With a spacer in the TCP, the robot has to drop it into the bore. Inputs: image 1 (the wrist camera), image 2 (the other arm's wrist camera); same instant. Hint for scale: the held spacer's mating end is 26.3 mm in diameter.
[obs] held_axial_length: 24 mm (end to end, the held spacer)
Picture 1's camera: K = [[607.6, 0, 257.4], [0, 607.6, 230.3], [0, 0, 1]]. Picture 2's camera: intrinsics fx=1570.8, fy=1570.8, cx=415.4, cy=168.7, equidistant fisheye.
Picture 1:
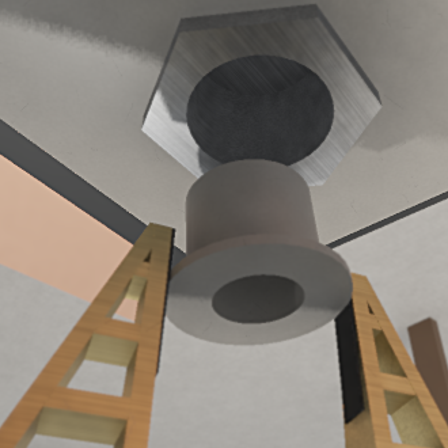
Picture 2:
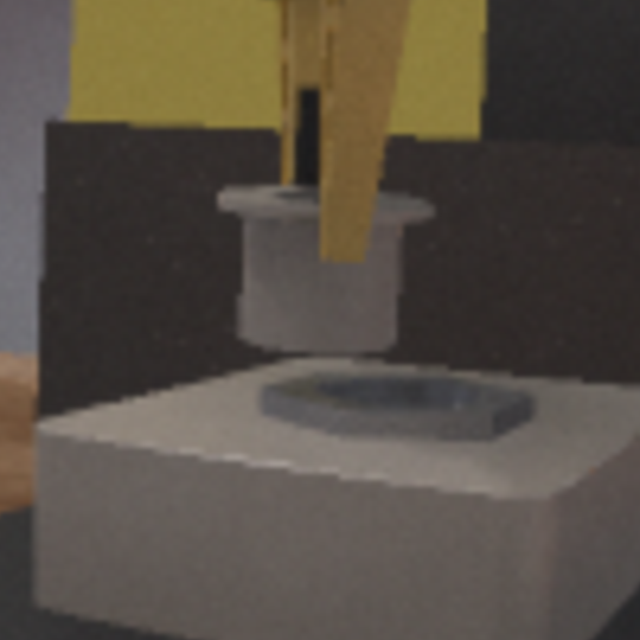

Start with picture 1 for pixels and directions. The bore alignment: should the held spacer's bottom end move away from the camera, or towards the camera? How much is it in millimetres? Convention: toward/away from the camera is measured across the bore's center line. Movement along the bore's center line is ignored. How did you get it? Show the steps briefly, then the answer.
Picture 1: leading end at [248, 203], bore at [260, 118]
Picture 2: leading end at [317, 338], bore at [399, 391]
Let g be the gap along the axis, d the offset away from picture 1's camera, and s the offset to the right in picture 1
s ≈ -3.1 mm
In picture 1 it looks 17.4 mm out along the axis: 0.64 g + 0.77 d + 0.01 s = 17.4
In picture 2 it looks 8.2 mm out along the axis: 0.99 g - 0.09 d - 0.13 s = 8.2
Solving: g = 9.2 mm, d = 15.0 mm
=> 15.0 mm towards
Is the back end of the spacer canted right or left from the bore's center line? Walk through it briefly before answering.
Leading end at [248, 203]
20 mm back along its center line: [256, 283]
If it were straight, that would be at [250, 282]
The difference has a component of 6.4 px right
At about 5.28 px/mm, that's 6.4 / 5.28 = 1.2 mm
Its back end leans asin(1.2 / 20) = 3° that way, so its leading end points left
=> right
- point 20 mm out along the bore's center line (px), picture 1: [263, 191]
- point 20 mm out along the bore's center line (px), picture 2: [404, 276]
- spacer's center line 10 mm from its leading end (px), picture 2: [320, 280]
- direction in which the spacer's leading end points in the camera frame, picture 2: [-0.06, 1.00, 0.08]
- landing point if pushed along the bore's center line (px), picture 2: [315, 392]
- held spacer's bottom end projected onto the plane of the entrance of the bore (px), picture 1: [247, 172]
